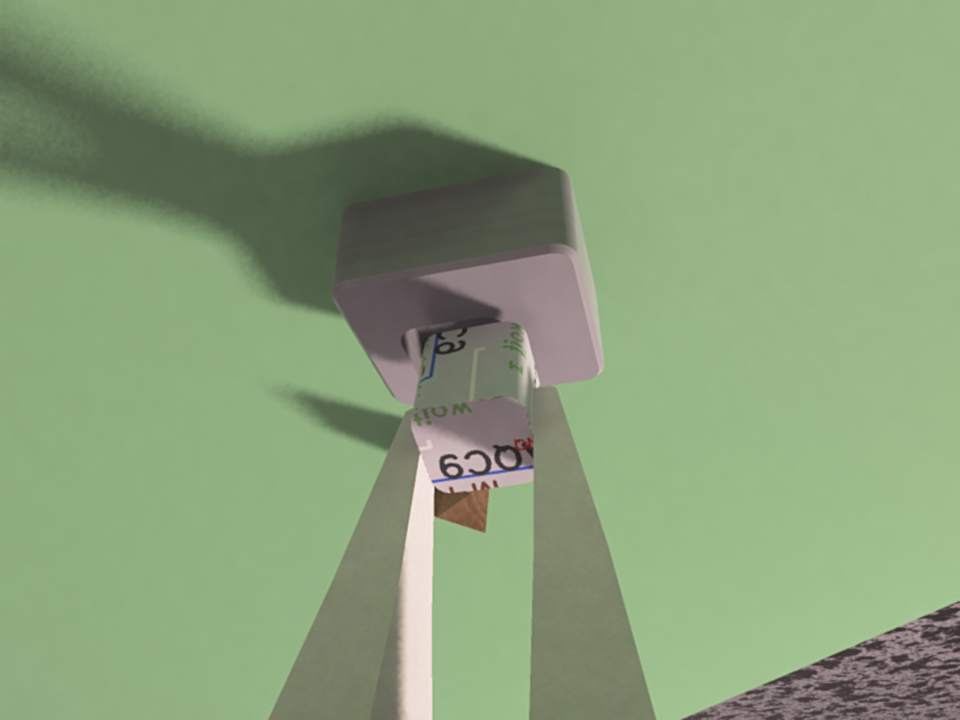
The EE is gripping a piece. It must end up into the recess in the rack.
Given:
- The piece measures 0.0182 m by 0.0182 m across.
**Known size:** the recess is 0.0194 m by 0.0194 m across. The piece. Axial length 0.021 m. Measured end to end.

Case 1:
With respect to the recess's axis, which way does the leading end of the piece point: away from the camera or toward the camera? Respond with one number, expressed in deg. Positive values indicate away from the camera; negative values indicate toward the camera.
19
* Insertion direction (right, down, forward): [-0.01, -0.81, 0.59]
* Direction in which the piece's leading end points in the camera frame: [0.05, -0.57, 0.82]
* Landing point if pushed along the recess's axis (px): (482,345)
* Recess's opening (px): (462,354)
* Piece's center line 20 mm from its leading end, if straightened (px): (484,470)
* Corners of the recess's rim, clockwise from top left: (394,331), (502,313), (525,376), (426,390)

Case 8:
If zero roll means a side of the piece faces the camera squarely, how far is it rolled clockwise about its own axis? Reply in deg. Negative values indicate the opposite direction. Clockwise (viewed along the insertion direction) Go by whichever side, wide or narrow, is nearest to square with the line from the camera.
-17

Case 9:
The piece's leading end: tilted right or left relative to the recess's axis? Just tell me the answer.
Right

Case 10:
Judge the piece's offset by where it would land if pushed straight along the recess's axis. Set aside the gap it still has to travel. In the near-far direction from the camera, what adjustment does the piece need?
Move it farther from the camera.

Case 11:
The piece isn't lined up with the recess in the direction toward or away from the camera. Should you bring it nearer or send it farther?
Farther
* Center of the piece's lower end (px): (483,369)
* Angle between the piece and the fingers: 8°
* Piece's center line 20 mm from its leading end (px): (477,444)
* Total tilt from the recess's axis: 19°
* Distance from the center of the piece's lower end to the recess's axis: 4.7 mm
